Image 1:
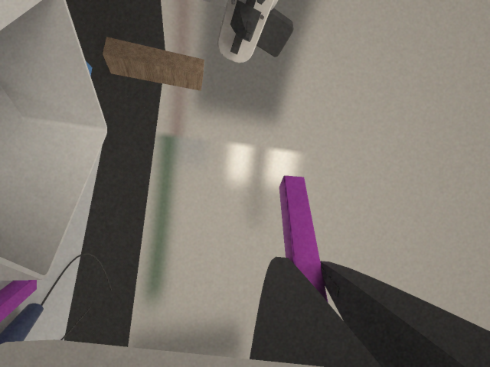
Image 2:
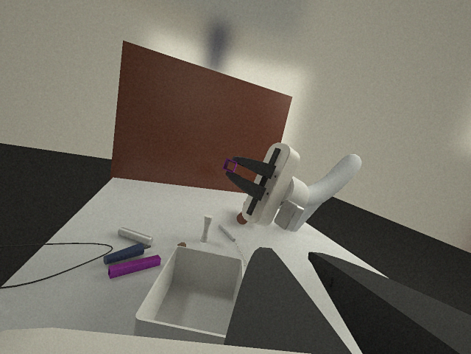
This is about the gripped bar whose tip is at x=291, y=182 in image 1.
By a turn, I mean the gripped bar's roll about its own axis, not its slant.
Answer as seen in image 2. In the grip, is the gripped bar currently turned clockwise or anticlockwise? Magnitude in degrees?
Anticlockwise, 3°
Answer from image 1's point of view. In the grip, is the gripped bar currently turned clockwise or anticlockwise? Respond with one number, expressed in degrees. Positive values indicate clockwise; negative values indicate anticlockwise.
3
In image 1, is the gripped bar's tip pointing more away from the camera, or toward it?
Away
